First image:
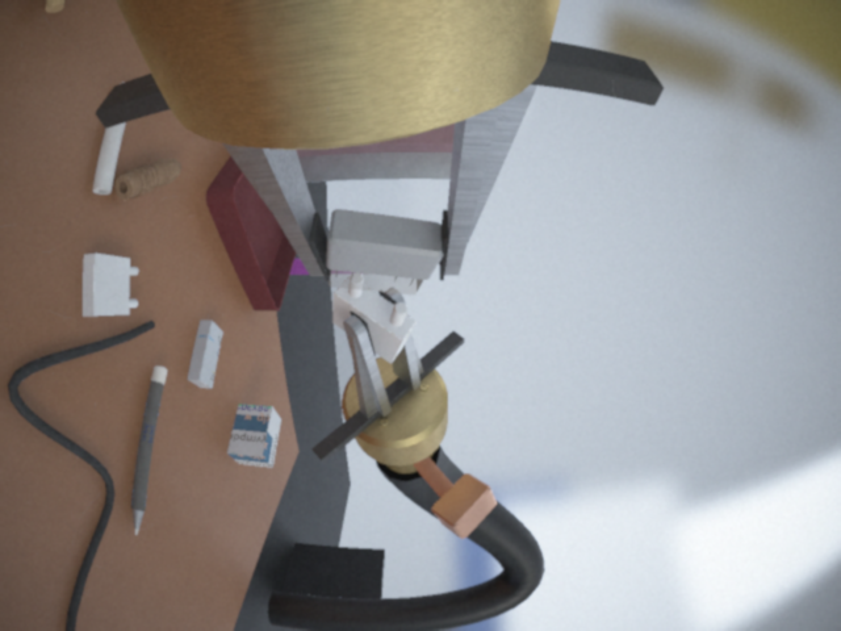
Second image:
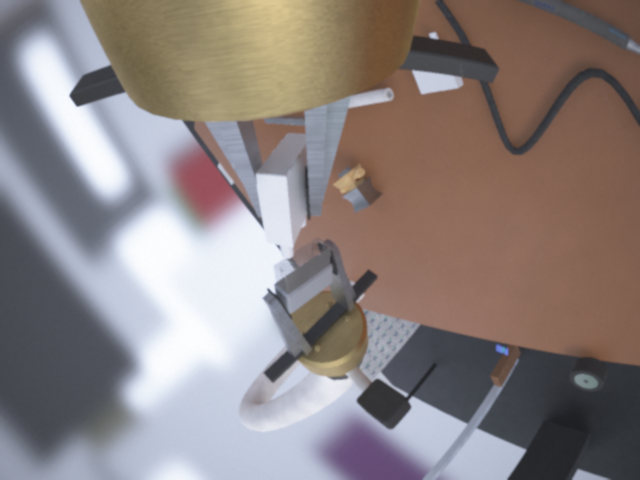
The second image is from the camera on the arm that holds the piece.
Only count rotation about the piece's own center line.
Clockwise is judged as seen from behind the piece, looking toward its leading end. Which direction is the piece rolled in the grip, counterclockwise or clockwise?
clockwise
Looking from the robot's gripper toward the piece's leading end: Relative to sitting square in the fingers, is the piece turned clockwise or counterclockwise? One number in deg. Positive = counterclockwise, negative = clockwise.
-14
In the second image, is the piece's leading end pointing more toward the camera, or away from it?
away
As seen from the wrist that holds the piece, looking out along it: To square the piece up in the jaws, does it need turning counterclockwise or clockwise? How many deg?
counterclockwise, 14°
